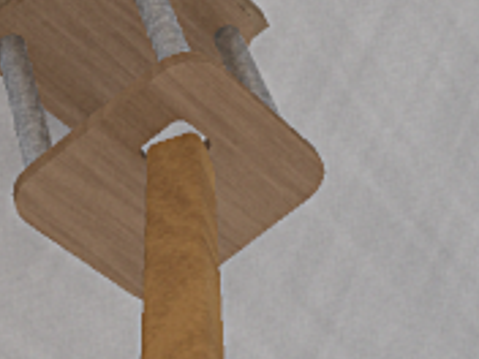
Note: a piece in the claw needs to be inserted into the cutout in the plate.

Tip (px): (180, 160)
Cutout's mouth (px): (175, 148)
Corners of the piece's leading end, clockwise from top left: (143, 145), (197, 128), (217, 174), (164, 191)
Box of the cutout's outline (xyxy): [135, 116, 215, 180]
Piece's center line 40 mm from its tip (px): (182, 330)
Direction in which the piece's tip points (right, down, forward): [0.00, -0.39, 0.92]
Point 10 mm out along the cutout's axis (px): (192, 194)
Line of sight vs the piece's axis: 31 degrees
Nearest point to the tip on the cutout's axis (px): (178, 156)
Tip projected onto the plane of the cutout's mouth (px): (178, 152)
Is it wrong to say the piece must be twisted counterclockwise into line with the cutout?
No
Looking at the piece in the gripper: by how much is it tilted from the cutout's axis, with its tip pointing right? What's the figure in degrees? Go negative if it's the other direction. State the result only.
10
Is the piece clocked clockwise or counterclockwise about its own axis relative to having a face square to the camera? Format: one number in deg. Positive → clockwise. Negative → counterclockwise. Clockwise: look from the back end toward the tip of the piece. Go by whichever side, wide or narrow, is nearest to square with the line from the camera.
-20
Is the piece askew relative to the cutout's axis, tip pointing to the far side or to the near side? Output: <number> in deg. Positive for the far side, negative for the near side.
15
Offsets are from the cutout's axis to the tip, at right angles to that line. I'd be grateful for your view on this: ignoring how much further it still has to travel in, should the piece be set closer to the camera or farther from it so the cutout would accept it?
closer
